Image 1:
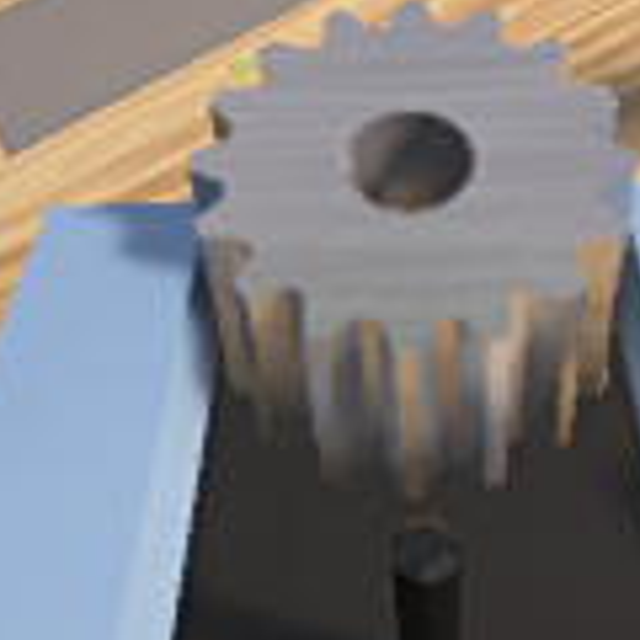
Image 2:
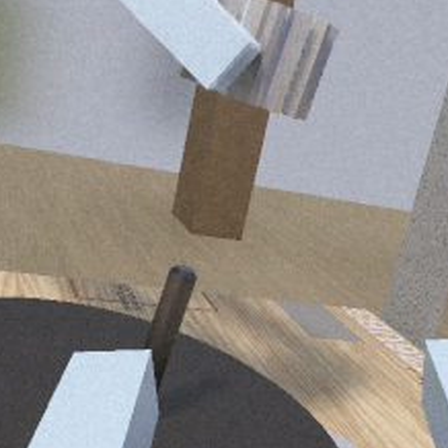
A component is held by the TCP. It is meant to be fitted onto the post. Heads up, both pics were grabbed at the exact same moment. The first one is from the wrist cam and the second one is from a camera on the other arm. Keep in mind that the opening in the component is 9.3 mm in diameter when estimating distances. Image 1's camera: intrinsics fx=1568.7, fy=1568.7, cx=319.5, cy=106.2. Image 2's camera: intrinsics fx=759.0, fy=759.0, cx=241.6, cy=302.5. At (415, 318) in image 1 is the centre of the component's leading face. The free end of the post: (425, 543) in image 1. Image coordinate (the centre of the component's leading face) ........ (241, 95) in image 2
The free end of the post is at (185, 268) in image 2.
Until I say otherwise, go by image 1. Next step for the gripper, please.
It's lined up and straight, so push it straight on.

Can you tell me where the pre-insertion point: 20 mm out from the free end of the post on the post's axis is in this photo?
(421, 451)

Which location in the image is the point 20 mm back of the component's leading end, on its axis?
(410, 168)

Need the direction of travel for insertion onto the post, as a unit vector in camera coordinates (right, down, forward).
[0.07, 0.65, 0.76]

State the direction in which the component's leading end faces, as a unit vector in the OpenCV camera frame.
[0.07, 0.65, 0.76]

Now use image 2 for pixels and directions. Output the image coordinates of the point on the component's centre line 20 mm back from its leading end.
(270, 9)

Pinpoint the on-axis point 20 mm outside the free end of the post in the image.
(210, 193)

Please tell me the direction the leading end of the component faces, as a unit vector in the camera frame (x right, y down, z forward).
[-0.33, 0.89, 0.31]

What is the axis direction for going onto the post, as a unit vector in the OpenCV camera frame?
[-0.33, 0.89, 0.31]

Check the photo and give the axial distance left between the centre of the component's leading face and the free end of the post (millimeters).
44.1 mm

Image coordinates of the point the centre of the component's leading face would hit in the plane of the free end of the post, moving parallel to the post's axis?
(182, 267)

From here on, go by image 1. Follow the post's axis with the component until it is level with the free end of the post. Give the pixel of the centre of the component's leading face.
(425, 549)
